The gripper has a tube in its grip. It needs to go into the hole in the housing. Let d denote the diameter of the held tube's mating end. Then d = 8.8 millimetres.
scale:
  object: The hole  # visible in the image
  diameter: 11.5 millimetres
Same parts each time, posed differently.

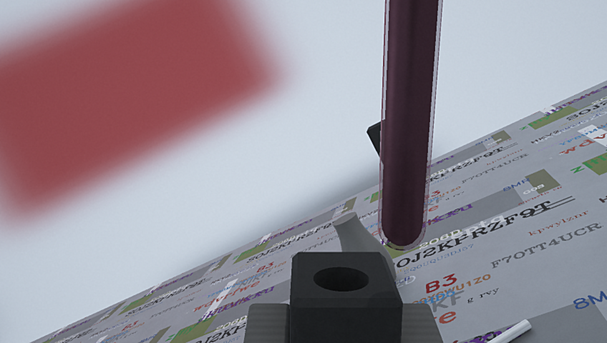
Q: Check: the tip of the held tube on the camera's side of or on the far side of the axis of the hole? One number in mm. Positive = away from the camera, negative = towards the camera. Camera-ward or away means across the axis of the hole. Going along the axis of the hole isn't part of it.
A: -5.3
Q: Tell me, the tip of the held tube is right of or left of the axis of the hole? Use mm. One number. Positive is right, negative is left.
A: 11.3
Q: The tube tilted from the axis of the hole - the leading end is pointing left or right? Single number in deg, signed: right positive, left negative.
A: 0.2

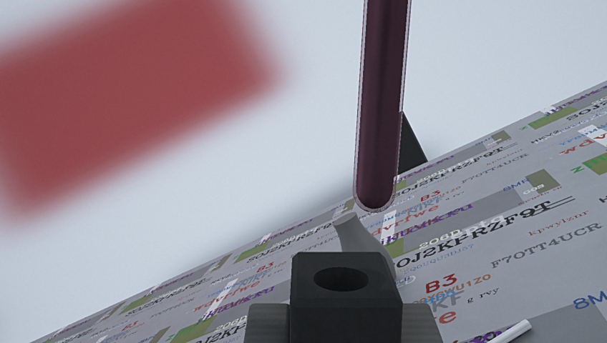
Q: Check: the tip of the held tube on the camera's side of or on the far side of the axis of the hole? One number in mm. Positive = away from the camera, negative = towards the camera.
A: 4.5
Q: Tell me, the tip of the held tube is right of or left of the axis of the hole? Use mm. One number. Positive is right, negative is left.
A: 6.1
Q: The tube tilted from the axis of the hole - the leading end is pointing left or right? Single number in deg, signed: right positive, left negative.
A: -2.1

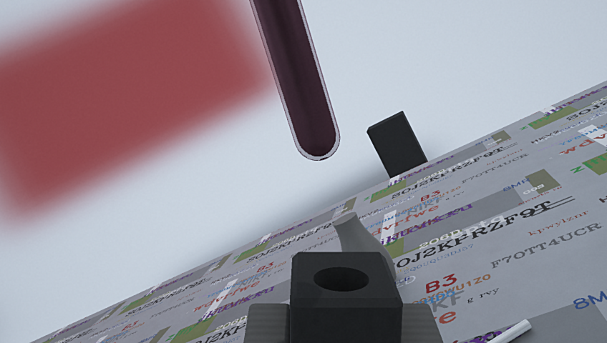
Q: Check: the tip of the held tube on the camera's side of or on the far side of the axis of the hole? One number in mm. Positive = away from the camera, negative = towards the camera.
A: -0.7
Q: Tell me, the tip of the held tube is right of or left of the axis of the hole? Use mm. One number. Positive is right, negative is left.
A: -3.8
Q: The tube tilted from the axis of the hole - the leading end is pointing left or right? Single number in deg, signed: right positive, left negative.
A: 17.0

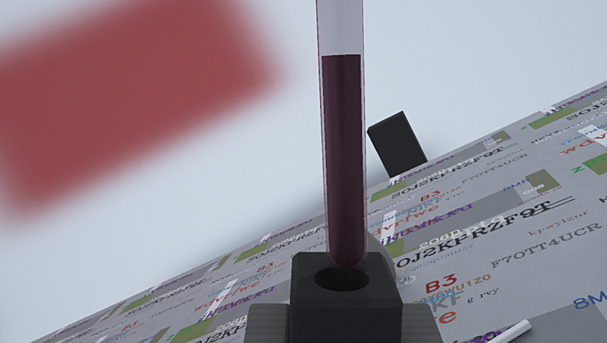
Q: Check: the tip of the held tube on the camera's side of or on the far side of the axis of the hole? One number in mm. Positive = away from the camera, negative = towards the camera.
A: 4.5
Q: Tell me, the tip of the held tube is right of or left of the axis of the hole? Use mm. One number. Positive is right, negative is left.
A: 1.3
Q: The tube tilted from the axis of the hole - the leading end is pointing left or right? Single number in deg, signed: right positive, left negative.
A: 2.8

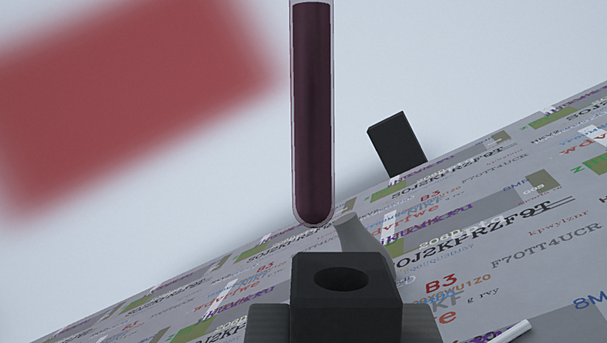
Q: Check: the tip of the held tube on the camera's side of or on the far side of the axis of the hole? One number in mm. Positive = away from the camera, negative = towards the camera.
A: 2.8
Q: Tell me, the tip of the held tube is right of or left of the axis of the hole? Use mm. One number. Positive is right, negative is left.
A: -5.8
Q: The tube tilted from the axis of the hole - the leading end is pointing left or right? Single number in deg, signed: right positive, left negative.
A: 1.1

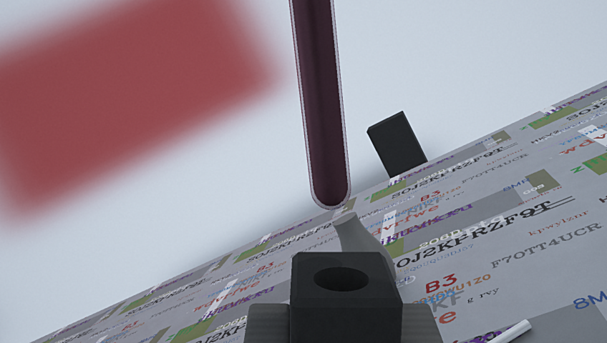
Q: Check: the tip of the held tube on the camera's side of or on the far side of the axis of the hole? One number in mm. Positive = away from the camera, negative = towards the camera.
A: 9.9
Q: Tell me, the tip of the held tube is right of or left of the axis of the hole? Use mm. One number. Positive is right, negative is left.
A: -2.0
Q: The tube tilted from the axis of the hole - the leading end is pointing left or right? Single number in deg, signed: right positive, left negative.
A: 6.4

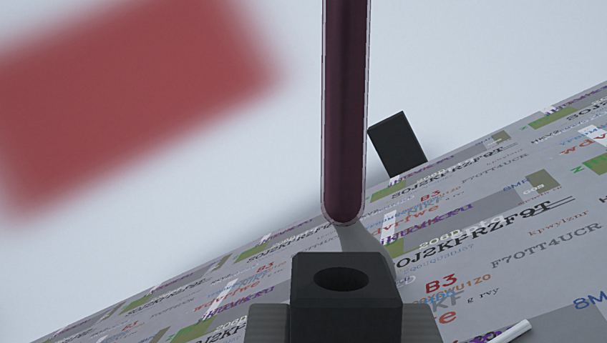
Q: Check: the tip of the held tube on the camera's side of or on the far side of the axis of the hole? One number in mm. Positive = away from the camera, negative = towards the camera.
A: 0.0
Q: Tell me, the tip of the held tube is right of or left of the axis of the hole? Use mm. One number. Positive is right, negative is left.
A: 0.0
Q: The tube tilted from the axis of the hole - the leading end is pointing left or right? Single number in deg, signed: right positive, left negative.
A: 0.0

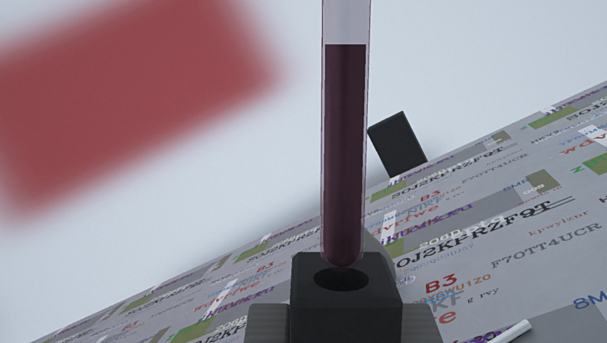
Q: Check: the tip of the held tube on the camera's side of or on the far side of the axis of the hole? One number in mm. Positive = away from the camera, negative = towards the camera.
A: 0.0
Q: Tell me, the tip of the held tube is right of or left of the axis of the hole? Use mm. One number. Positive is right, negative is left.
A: 0.0
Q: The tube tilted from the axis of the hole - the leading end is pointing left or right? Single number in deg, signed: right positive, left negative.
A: 0.0
